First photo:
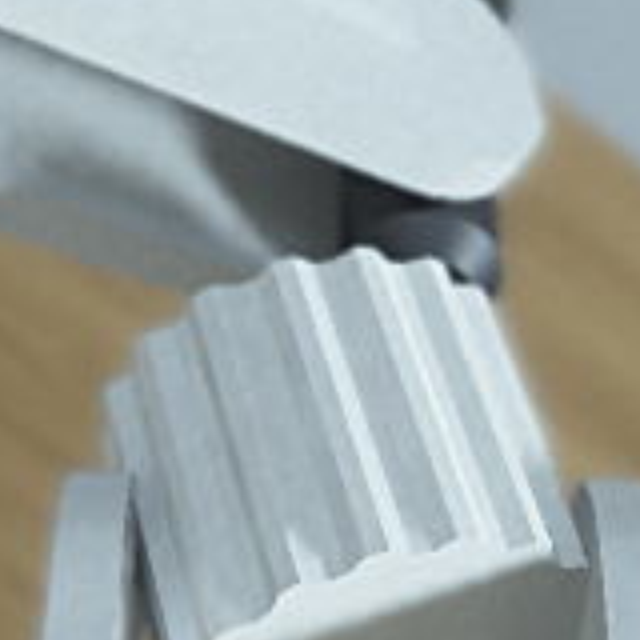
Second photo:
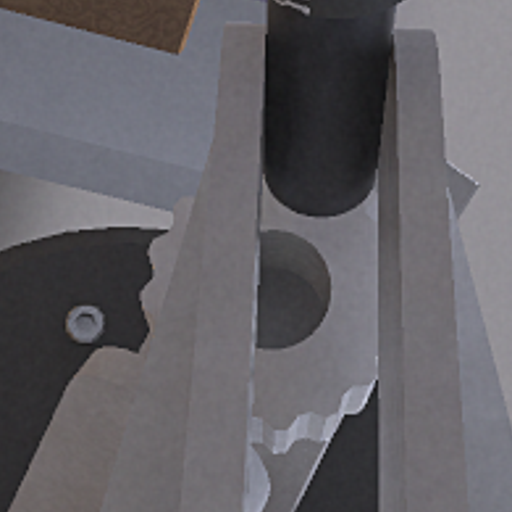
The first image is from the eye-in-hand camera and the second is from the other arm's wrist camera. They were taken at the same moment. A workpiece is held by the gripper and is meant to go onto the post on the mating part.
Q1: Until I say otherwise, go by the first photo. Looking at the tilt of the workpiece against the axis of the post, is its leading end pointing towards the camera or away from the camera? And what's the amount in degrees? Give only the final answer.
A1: towards, 10 degrees
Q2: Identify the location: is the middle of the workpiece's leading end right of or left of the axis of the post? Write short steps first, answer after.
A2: Leading end at (301, 388), post at (422, 297)
Gap along the axis ≈ 6.7 mm
Pushed straight on, it lands at (303, 293)
Its miss has a component of 118.6 px left
Scale that way ≈ 20.57 px/mm
Offset = 118.6 / 20.57 = 5.8 mm
Answer: left
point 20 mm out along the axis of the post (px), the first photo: (435, 610)
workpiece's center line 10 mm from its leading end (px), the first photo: (359, 566)
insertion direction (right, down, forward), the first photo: [-0.02, -0.62, 0.78]
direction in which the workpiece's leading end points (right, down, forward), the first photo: [-0.28, -0.73, 0.63]
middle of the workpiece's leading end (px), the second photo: (273, 288)
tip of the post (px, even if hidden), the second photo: (319, 179)
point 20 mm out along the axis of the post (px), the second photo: (309, 318)
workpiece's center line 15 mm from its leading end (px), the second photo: (272, 326)
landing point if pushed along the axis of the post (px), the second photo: (275, 239)
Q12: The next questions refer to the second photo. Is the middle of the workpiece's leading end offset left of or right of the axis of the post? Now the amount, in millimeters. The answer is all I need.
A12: left, 2.9 mm
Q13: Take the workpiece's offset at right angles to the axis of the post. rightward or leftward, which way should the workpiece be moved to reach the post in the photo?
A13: rightward
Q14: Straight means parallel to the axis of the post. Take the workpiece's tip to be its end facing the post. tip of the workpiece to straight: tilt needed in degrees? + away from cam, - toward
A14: +18°
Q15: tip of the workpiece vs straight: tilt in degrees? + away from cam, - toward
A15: -18°
